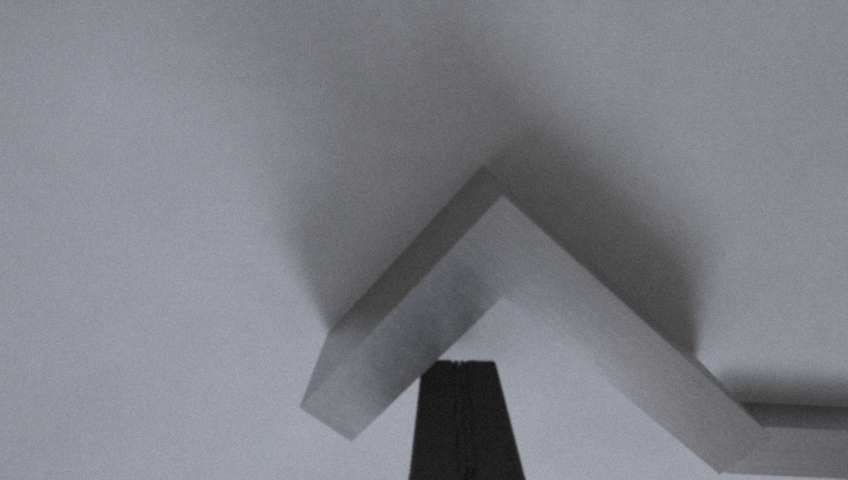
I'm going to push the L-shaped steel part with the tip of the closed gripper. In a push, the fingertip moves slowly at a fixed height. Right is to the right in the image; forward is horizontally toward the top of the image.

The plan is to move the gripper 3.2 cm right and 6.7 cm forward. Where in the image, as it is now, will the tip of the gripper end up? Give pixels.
[619, 117]

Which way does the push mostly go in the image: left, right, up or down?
up

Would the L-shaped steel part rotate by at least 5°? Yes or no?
Yes

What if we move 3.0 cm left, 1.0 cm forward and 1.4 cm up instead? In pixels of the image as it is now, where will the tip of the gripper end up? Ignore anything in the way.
[324, 390]
